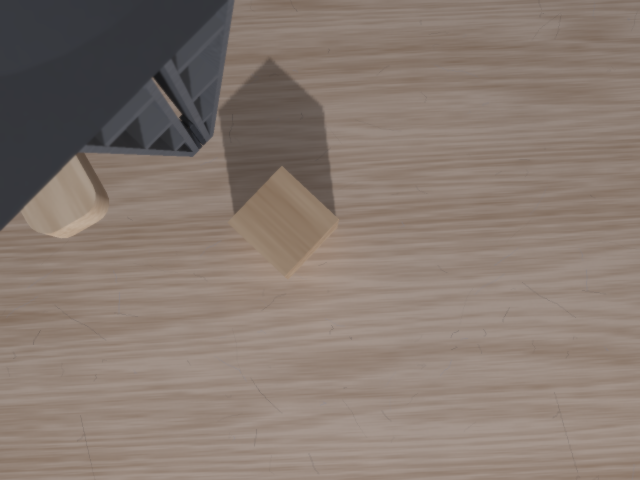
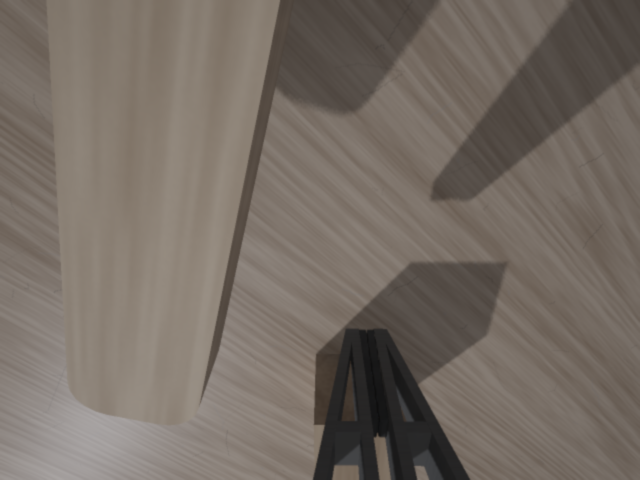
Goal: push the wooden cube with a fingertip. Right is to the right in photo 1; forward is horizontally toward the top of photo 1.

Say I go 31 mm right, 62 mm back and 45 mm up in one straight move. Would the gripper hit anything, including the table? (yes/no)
no
